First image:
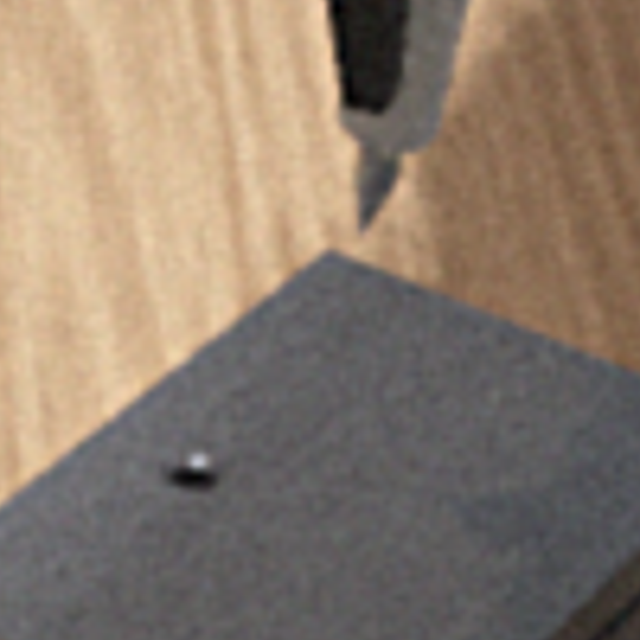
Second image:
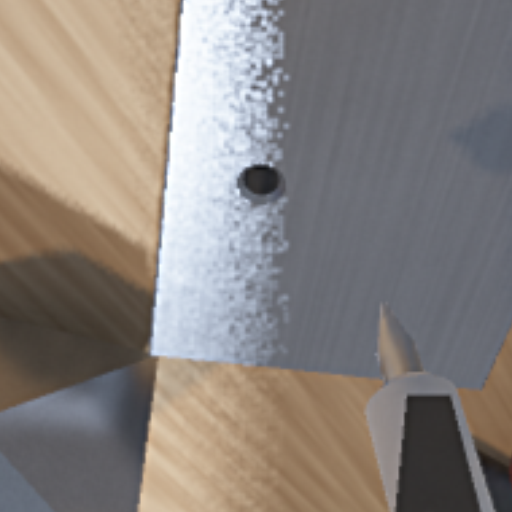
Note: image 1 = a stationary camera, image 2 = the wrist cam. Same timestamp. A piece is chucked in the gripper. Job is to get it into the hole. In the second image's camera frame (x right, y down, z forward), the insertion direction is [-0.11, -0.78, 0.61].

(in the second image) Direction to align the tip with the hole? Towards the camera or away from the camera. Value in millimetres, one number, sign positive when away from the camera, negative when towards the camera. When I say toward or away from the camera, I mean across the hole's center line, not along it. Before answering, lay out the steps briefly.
The second image: tip at (383, 303), hole at (261, 184)
The first image: tip at (362, 231), hole at (193, 472)
Let g be the gap along the axis, d the offset away from the second image's camera, and s the offset to the right in the second image
s ≈ 15.2 mm
In the second image it looks 13.8 mm out along the axis: 0.6 g + 0.8 d - 0.07 s = 13.8
In the first image it looks 26.8 mm out along the axis: 0.83 g - 0.54 d - 0.17 s = 26.8
Solving: g = 31.9 mm, d = -5.4 mm
Answer: +5.4
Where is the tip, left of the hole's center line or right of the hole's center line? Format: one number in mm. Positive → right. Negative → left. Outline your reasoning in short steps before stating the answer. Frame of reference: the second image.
Tip at (383, 303), hole at (261, 184)
Gap along the axis ≈ 32.0 mm
Pushed straight in, it lands at (365, 149)
Its miss has a component of 105.8 px right
Scale that way ≈ 6.95 px/mm
Offset = 105.8 / 6.95 = 15.2 mm
Answer: +15.2
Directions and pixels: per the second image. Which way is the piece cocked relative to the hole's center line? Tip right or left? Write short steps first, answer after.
Tip at (383, 303)
10 mm back along its center line: (401, 367)
If it were straight, that would be at (390, 362)
The difference has a component of 11.3 px right
At about 8.44 px/mm, that's 11.3 / 8.44 = 1.3 mm
Its rear end leans asin(1.3 / 10) = 7° that way, so its tip points left
Answer: Left
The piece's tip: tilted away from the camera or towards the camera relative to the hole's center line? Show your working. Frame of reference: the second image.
If it were straight, the piece would be seen about 43° from end-on
It's seen about 51° from end-on
Its rear end leans 51 - 43 = 8° away from the camera, so its tip points towards the camera
Answer: Towards
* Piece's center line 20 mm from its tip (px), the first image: (395, 83)
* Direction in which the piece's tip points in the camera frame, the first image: [-0.16, 0.62, 0.77]
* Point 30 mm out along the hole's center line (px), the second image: (263, 329)
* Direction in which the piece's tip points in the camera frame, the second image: [-0.24, -0.84, 0.50]
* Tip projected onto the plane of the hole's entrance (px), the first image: (337, 480)
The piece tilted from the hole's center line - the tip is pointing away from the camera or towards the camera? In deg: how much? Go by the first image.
9° away
